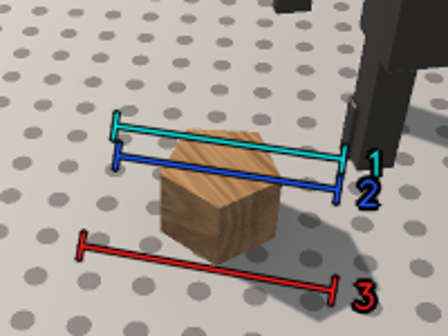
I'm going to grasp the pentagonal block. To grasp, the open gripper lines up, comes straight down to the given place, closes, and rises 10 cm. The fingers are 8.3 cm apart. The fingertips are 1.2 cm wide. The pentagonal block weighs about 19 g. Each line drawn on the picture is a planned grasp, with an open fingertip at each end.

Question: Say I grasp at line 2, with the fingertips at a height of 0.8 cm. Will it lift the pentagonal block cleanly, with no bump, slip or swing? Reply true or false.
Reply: true
